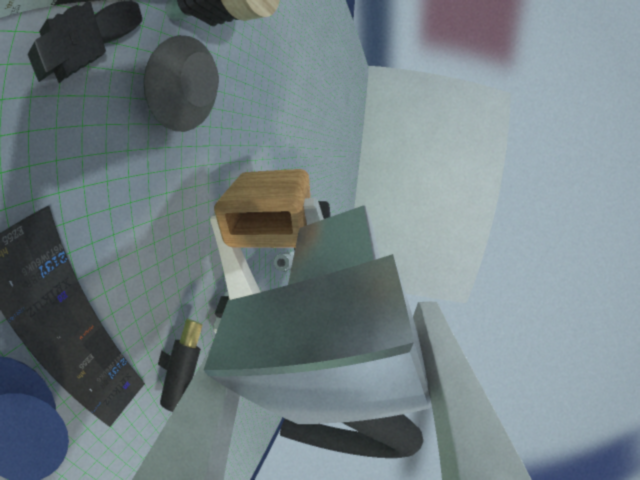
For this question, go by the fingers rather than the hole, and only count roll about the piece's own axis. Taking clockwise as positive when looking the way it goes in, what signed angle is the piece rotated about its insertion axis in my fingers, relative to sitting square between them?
-22°
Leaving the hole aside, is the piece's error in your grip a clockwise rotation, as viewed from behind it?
No
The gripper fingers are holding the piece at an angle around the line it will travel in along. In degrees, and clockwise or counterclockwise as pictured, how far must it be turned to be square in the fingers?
22 degrees, clockwise
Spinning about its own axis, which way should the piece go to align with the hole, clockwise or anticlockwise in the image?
It should go clockwise.
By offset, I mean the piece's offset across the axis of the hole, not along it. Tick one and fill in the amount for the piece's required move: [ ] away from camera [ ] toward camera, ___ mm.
Away from camera, 9.6 mm
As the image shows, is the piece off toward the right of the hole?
Yes
